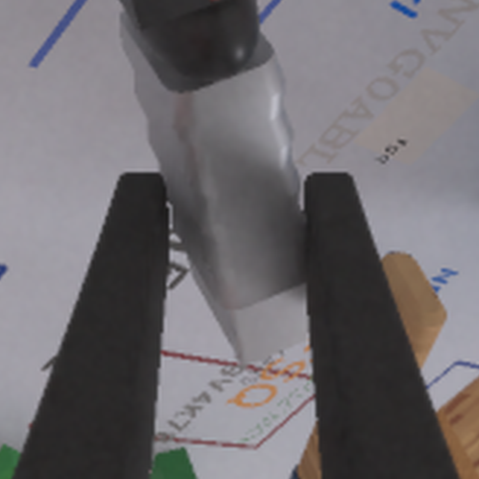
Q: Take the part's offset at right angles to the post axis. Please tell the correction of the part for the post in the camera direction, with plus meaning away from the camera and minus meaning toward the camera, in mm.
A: +16 mm
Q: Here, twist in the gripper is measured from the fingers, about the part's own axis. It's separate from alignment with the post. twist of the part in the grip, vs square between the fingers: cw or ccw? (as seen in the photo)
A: ccw
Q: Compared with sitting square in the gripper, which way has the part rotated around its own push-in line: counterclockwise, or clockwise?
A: It has rotated counterclockwise, by 23 degrees.
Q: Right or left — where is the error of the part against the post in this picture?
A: Left
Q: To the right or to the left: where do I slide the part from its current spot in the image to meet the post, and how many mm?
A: To the right, 19 mm
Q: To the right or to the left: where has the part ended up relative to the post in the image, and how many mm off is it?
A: To the left, 19 mm
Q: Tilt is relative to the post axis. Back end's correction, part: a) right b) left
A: a
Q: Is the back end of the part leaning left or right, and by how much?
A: Left, 19°
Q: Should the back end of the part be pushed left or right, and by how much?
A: Right, 19°
